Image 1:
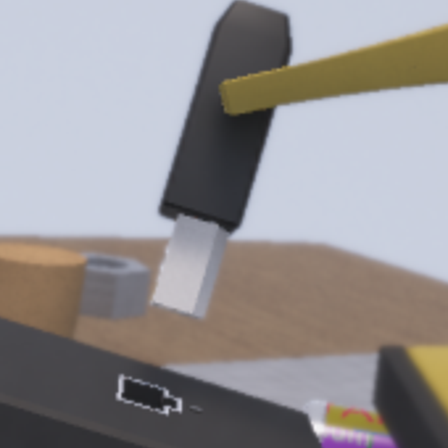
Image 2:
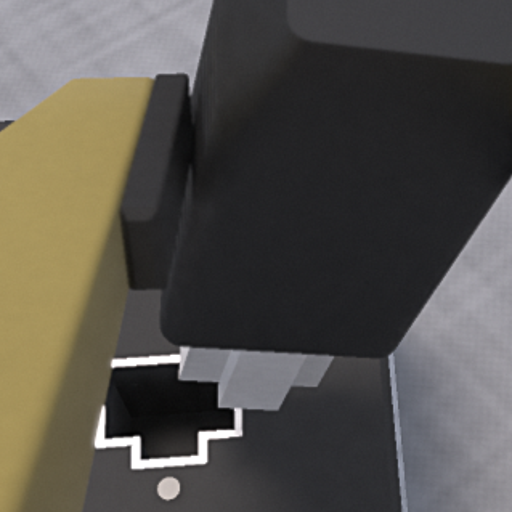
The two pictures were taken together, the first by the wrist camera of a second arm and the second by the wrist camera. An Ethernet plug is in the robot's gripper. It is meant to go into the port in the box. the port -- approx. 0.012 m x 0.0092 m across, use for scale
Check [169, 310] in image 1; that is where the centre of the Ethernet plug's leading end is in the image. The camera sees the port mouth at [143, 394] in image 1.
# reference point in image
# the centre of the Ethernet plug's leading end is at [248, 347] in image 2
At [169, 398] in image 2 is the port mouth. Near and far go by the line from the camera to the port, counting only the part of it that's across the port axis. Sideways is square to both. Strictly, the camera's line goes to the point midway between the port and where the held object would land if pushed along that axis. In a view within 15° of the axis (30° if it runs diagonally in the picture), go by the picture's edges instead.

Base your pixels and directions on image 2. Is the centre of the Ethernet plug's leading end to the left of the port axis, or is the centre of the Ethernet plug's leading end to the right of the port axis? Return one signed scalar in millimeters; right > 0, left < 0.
8
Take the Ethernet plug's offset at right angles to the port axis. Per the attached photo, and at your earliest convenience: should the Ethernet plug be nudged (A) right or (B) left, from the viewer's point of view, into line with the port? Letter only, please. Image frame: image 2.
B
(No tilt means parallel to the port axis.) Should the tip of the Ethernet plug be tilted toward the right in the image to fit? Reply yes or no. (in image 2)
yes
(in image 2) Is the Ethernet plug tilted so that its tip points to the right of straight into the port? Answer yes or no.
no
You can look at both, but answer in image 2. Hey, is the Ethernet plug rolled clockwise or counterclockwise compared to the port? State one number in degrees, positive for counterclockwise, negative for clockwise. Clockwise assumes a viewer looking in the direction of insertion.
-3
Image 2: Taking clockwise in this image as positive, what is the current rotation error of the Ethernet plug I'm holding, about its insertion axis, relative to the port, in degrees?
+3°
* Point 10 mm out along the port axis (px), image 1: [163, 335]
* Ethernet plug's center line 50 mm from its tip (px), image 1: [255, 25]
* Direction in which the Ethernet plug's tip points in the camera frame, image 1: [-0.29, 0.95, 0.06]
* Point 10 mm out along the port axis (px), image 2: [154, 360]
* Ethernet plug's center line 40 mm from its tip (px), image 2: [355, 96]
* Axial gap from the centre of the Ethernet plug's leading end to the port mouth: 12 mm
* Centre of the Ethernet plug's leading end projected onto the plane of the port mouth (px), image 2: [259, 396]
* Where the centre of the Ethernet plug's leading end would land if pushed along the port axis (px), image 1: [146, 380]
